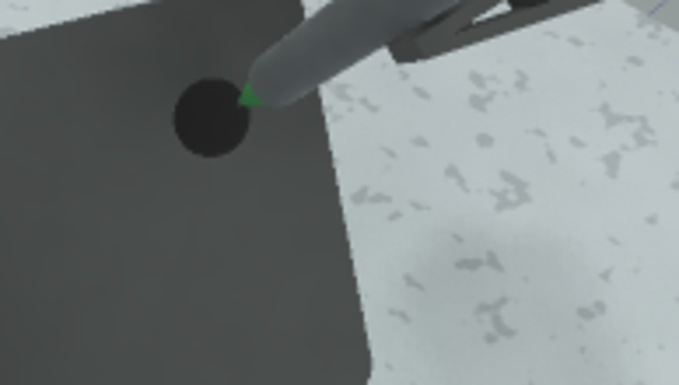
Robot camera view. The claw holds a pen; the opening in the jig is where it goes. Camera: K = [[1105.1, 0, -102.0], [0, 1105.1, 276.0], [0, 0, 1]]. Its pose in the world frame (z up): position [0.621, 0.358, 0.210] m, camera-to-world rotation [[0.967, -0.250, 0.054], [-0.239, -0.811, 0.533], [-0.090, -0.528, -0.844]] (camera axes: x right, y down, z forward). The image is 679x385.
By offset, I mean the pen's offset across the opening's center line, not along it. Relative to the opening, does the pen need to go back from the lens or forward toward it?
Forward toward the lens, 3.0 mm.

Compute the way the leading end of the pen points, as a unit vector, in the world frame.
[0.05, 0.49, -0.87]

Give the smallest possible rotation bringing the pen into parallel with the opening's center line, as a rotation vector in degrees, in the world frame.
[11, 2, 2]

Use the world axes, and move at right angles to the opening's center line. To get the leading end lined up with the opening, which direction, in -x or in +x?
-x

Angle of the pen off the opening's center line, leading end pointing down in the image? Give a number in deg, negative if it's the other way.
10

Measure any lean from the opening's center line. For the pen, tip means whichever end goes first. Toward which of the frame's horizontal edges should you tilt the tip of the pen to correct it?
Toward the top edge

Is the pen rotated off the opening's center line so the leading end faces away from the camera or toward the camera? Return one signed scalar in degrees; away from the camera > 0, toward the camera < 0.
4

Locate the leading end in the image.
[239, 104]

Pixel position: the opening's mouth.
[212, 117]

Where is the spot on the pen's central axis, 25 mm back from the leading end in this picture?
[294, 66]

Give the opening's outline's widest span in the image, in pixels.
80

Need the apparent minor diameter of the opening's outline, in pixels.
76

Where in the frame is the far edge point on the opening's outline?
[250, 114]

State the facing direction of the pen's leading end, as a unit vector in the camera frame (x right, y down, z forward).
[0.01, 0.05, 1.00]

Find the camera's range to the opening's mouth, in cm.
18.8 cm

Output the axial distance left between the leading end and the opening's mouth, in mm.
3.9

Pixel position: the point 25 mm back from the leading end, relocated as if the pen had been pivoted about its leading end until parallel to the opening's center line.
[310, 97]

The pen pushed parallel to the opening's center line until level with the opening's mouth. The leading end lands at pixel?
[229, 105]
